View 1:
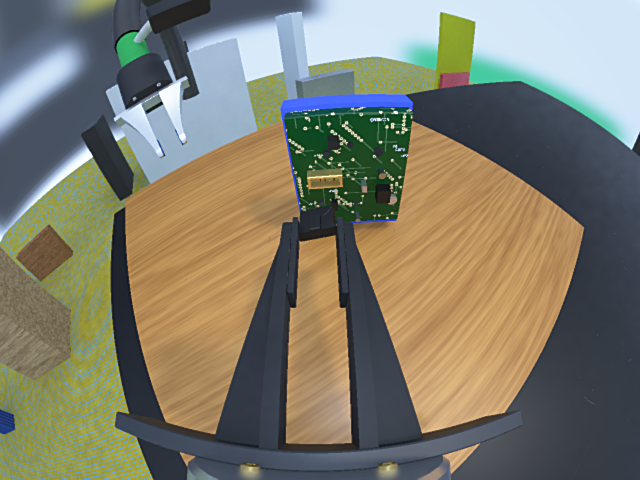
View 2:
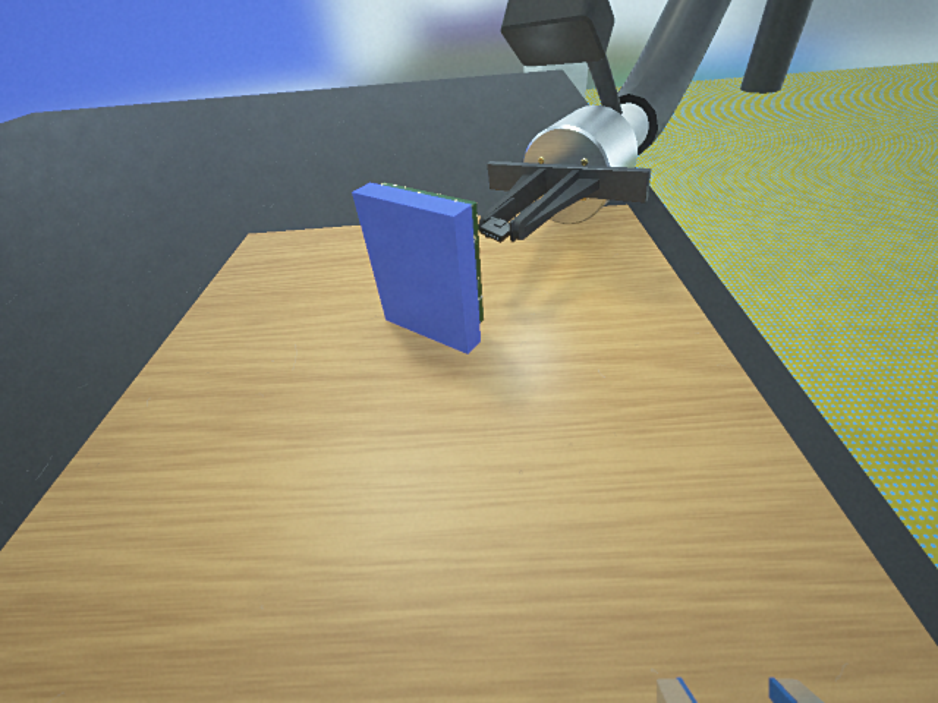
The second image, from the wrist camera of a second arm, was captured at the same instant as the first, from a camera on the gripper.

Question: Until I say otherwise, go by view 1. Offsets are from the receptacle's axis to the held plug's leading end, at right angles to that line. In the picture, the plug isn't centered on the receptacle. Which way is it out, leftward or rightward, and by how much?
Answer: Leftward, 4.1 mm
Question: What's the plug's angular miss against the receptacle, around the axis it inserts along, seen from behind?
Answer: 11 degrees counterclockwise
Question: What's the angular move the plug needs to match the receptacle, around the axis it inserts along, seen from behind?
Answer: 11 degrees clockwise
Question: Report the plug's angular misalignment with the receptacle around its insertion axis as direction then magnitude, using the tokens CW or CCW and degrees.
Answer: CCW 11
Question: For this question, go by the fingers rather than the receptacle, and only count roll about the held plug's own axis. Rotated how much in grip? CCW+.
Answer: +16°
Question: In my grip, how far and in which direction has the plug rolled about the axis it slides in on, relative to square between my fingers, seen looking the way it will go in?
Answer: 16° counterclockwise
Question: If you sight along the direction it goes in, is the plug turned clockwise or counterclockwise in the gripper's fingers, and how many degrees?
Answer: Counterclockwise, 16 degrees
